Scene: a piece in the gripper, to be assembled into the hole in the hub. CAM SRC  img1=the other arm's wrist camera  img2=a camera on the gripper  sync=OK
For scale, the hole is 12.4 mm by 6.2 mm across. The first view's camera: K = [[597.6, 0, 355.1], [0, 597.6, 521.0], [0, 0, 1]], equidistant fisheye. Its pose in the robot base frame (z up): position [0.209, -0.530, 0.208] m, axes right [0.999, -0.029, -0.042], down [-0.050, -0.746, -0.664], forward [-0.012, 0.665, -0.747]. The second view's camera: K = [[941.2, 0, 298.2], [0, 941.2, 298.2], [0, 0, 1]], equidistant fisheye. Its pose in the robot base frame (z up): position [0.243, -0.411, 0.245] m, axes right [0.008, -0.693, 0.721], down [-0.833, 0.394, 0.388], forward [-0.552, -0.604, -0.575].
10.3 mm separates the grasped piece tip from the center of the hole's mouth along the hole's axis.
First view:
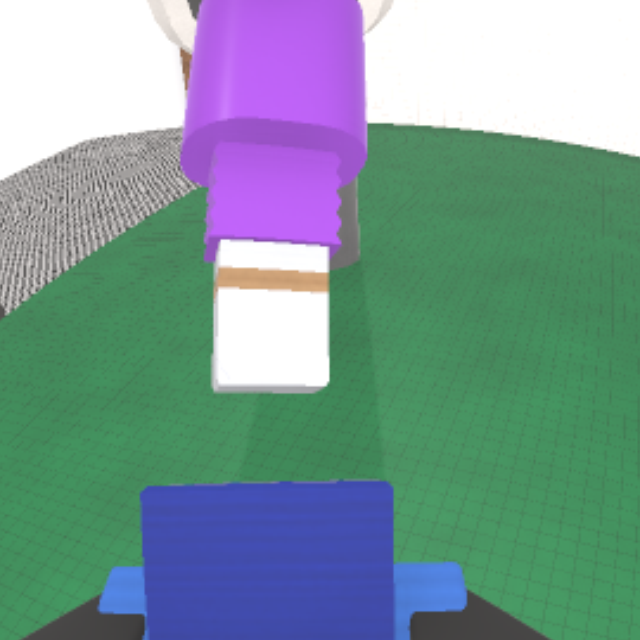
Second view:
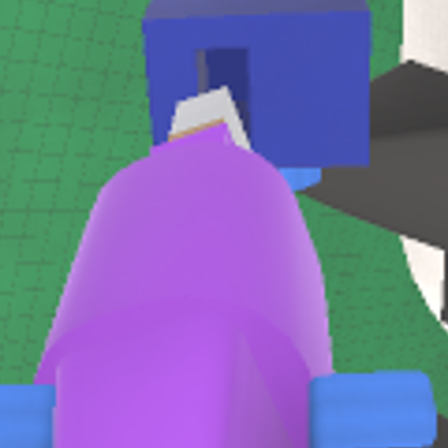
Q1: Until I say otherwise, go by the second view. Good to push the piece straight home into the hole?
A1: Not yet. Roll the piece 17 deg clockwise, as seen from its tail end. Move the piece 2 mm toward the camera. Then slide it straight in.
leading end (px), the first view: (269, 389)
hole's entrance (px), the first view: (284, 481)
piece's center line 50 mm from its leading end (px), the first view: (278, 37)
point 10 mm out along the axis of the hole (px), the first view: (283, 391)
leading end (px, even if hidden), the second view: (221, 139)
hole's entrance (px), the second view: (223, 97)
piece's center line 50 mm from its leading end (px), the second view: (193, 413)
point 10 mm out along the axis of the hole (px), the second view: (220, 126)
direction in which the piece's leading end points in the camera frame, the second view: [-0.03, -0.52, 0.85]
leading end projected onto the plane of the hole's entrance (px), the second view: (224, 109)
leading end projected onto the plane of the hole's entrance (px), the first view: (270, 482)

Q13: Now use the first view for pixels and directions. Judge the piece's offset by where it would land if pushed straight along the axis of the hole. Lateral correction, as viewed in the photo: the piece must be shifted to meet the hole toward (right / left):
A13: Right

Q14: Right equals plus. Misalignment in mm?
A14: -2 mm
